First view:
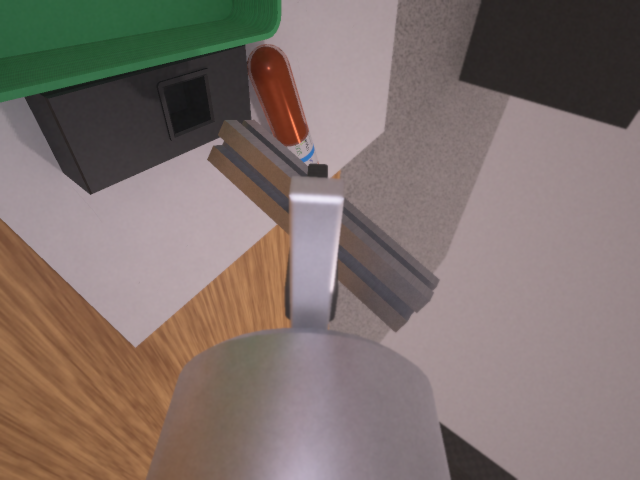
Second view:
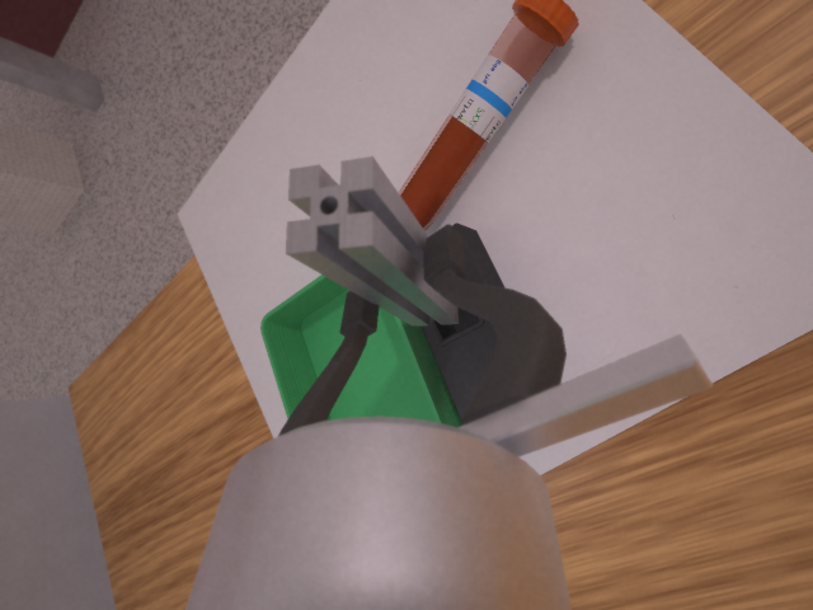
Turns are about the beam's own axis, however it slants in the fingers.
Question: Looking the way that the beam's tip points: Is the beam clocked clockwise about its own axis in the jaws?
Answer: Yes
